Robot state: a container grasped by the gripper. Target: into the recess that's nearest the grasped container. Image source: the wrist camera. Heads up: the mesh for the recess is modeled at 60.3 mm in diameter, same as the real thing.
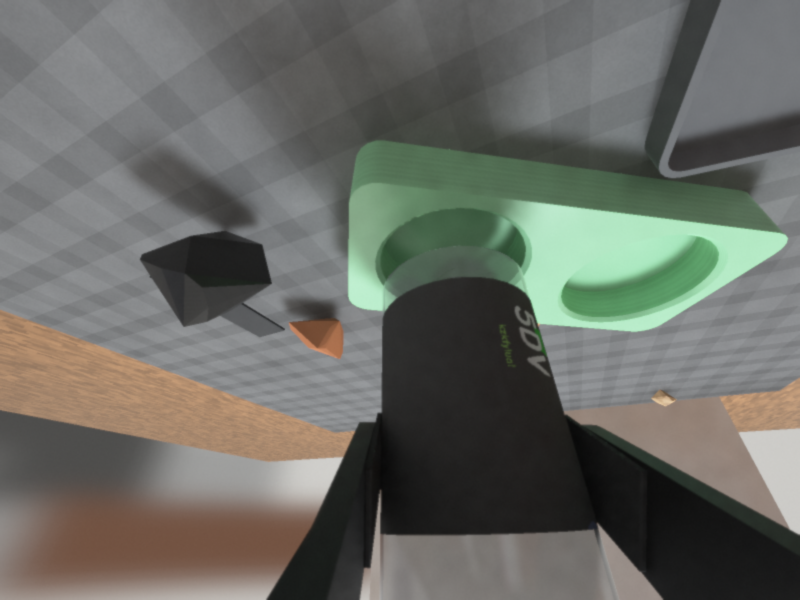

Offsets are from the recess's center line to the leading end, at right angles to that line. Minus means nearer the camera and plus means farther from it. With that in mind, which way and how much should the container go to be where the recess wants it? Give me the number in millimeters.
-7.6 mm
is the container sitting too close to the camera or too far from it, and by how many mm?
too far from the camera, 7.6 mm
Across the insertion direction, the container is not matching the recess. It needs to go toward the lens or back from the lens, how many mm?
Toward the lens, 7.6 mm.
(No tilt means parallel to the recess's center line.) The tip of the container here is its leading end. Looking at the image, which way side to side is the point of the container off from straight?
Left
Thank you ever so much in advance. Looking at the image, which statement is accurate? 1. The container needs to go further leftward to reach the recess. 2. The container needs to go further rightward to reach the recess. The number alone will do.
2
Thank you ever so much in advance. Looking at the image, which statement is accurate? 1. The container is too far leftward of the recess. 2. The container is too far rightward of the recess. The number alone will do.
1
